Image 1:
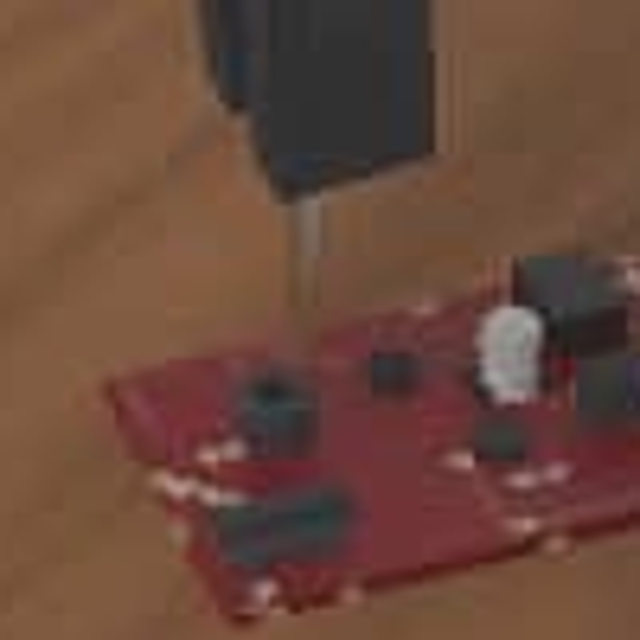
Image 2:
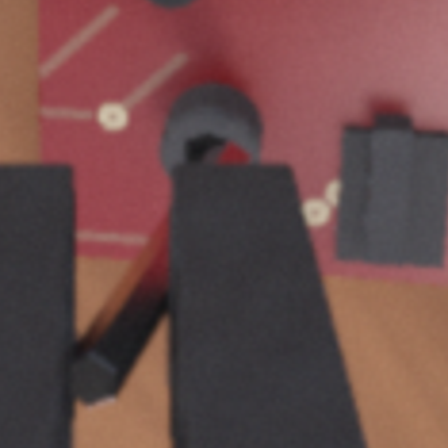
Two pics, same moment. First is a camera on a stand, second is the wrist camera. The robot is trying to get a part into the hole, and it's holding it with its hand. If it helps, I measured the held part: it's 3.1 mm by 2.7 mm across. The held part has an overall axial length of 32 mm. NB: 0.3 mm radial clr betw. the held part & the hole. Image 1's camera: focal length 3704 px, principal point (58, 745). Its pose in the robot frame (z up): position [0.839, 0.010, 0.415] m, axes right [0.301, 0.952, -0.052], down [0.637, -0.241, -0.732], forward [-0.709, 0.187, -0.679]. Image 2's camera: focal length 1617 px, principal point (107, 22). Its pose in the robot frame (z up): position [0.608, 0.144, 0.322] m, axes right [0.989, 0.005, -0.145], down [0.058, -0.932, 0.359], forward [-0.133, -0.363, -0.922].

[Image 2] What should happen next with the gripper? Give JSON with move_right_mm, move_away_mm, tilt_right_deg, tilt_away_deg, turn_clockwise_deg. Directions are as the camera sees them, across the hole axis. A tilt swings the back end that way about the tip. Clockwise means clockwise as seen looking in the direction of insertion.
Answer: {"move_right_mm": -1.5, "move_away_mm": 1.9, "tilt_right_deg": 9, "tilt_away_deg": 5, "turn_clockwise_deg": 0}
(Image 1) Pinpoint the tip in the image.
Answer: (299, 358)
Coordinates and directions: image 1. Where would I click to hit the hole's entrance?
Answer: (273, 390)
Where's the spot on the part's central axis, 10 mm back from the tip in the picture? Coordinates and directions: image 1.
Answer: (304, 251)
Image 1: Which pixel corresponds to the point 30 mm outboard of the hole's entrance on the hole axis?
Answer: (269, 91)
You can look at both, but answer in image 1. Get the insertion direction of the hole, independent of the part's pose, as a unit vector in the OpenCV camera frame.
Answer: [0.05, 0.73, 0.68]
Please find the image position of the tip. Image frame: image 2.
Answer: (230, 161)
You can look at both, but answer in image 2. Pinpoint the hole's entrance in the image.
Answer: (208, 156)
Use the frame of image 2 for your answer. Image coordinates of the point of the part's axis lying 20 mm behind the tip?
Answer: (154, 280)
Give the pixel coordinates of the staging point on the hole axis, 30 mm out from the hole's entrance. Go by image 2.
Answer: (158, 405)
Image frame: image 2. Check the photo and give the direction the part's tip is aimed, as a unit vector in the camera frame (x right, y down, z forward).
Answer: [0.28, -0.25, 0.93]
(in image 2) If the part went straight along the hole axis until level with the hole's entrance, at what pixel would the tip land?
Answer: (234, 135)
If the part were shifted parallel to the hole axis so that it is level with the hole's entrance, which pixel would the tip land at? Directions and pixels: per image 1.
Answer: (299, 397)
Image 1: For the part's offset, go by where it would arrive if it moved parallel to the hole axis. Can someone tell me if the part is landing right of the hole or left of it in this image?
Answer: It's landing right of it.
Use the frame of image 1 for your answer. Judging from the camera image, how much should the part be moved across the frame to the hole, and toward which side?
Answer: 2 mm toward the left
